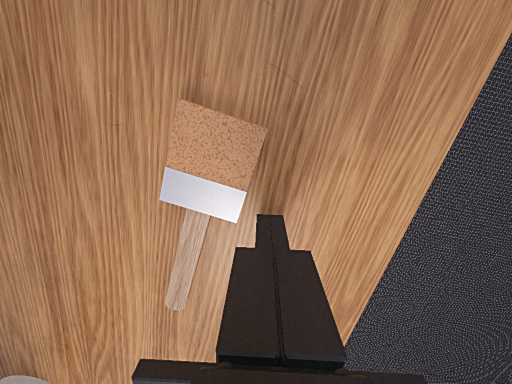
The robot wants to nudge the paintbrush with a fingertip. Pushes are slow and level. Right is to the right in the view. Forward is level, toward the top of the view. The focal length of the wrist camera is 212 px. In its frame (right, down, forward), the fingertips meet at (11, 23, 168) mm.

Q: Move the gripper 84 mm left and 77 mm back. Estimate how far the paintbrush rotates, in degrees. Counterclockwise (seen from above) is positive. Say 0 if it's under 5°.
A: -10
